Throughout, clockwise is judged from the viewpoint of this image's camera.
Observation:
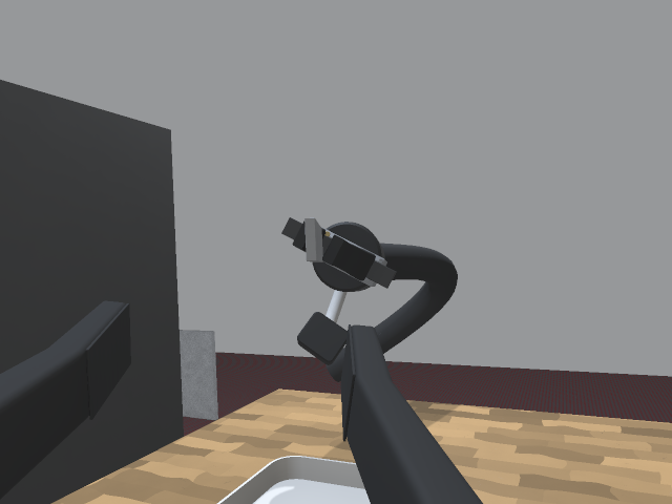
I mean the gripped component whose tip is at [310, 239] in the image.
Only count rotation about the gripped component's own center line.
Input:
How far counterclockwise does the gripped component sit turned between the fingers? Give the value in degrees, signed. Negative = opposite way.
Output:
30

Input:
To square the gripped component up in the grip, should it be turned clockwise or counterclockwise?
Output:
Clockwise
